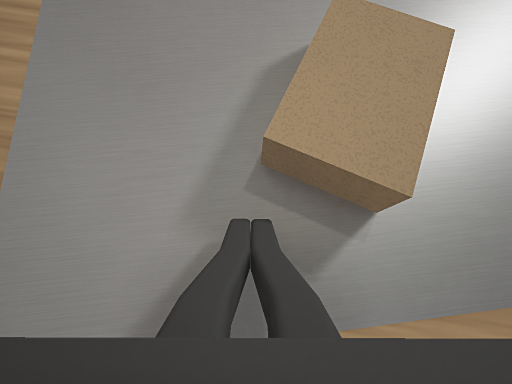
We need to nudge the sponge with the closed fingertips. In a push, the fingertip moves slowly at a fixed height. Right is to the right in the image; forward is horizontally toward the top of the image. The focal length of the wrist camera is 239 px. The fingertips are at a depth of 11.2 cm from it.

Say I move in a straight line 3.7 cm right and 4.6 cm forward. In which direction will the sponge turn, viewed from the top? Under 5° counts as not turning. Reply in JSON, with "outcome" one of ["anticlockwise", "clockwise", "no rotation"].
{"outcome": "no rotation"}

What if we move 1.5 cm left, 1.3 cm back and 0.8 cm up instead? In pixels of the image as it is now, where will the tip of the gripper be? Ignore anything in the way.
(214, 259)

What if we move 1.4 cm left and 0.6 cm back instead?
(219, 242)

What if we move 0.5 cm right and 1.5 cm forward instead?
(260, 199)
